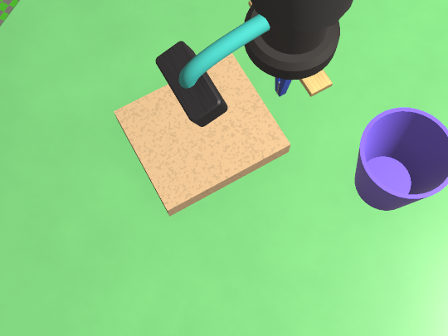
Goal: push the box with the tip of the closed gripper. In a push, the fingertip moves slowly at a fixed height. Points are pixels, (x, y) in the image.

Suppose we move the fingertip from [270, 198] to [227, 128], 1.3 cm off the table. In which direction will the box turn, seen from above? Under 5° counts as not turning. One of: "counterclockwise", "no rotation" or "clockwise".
counterclockwise
